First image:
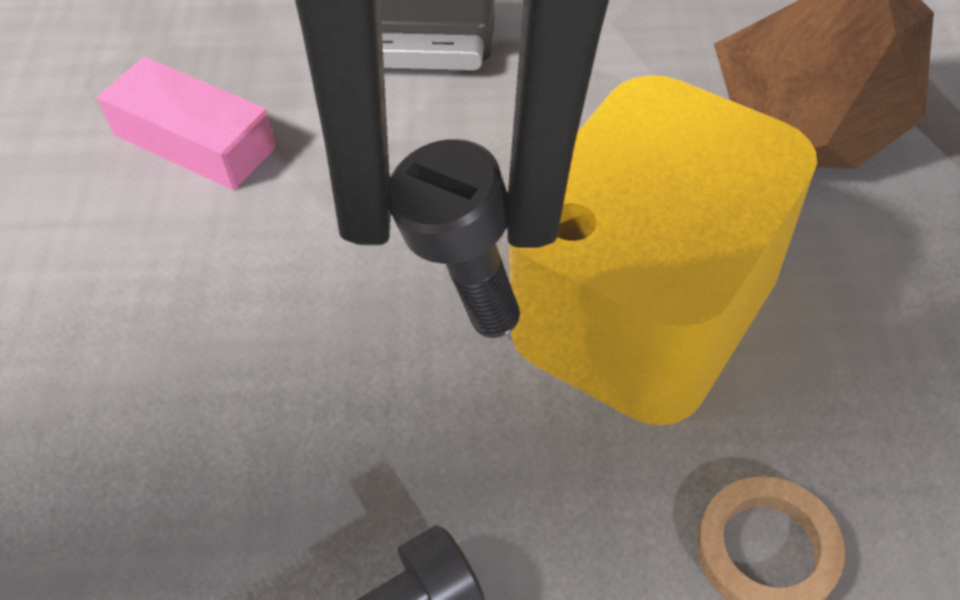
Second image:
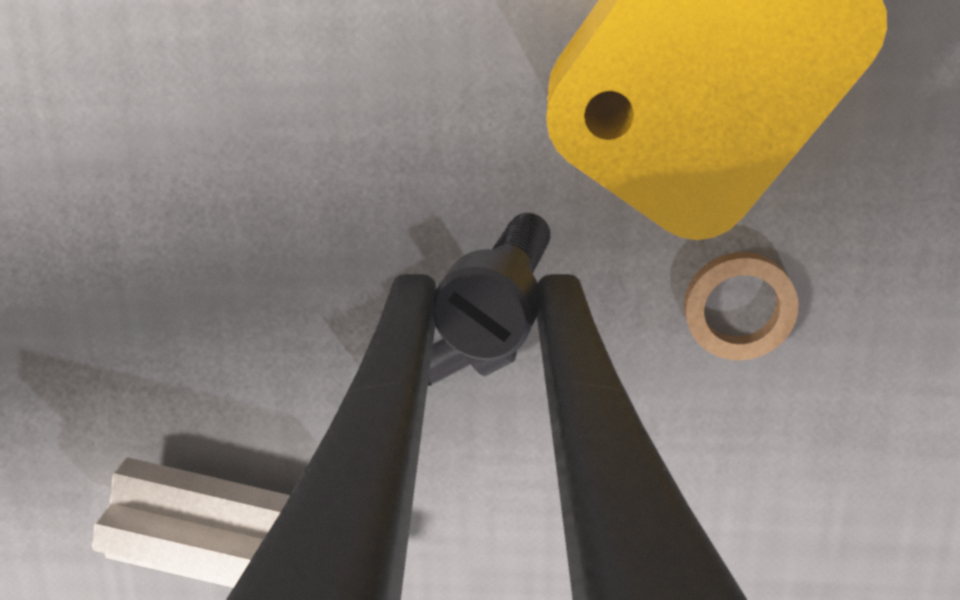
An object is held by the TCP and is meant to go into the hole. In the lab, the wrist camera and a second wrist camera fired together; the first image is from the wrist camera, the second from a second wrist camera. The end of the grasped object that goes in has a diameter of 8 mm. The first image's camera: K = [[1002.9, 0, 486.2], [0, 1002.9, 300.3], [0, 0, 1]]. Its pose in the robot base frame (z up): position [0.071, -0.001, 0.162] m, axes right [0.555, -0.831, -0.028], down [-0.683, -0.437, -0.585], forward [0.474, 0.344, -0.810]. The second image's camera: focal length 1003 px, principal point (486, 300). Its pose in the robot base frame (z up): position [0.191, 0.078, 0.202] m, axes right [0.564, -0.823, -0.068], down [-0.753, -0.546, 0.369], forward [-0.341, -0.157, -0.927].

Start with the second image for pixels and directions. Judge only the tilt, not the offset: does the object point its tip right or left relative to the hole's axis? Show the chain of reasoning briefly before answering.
Tip at (529, 232)
30 mm back along its center line: (487, 304)
If it were straight, that would be at (523, 294)
The difference has a component of 36.7 px left
At about 6.7 px/mm, that's 36.7 / 6.7 = 5.5 mm
Its tail end leans asin(5.5 / 30) = 11° that way, so its tip points right
=> right

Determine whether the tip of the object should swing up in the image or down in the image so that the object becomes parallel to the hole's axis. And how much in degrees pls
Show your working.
Tip at (529, 232)
30 mm back along its center line: (487, 304)
If it were straight, that would be at (523, 294)
The difference has a component of 12.2 px down in the image
At about 6.23 px/mm, that's 12.2 / 6.23 = 2.0 mm
Its tail end leans asin(2.0 / 30) = 4° that way, so its tip points up in the image
=> down, 4°

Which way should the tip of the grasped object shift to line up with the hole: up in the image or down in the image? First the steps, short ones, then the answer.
Tip at (529, 232), hole at (608, 115)
Gap along the axis ≈ 1.8 mm
Pushed straight in, it lands at (529, 229)
Its miss has a component of 115.1 px down in the image
Scale that way ≈ 5.62 px/mm
Offset = 115.1 / 5.62 = 20.5 mm
=> up
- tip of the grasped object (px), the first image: (496, 317)
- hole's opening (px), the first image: (571, 221)
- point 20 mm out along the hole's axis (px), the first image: (576, 136)
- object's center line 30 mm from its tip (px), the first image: (449, 201)
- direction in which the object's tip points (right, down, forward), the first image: [0.21, 0.52, 0.83]
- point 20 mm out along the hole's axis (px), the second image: (614, 141)
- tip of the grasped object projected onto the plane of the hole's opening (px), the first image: (496, 323)
